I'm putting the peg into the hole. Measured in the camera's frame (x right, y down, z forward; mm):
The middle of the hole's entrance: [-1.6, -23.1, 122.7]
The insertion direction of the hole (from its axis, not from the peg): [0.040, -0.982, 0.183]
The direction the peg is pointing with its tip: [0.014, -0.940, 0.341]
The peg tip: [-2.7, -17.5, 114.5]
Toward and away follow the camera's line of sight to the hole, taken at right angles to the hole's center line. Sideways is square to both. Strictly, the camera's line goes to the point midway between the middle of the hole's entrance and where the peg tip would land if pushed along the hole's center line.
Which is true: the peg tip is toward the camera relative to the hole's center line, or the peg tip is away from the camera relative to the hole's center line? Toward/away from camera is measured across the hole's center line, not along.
toward
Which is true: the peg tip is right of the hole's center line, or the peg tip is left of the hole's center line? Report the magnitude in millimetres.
left, 1 mm
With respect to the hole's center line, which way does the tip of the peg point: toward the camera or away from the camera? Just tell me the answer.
away
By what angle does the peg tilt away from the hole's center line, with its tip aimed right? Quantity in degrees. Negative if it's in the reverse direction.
-1
